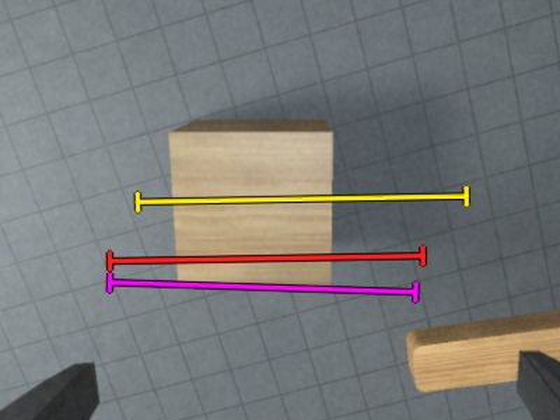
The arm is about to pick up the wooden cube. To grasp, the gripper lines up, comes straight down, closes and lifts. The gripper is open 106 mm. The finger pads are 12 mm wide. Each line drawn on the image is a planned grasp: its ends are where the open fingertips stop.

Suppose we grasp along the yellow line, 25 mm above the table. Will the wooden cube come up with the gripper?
Yes.
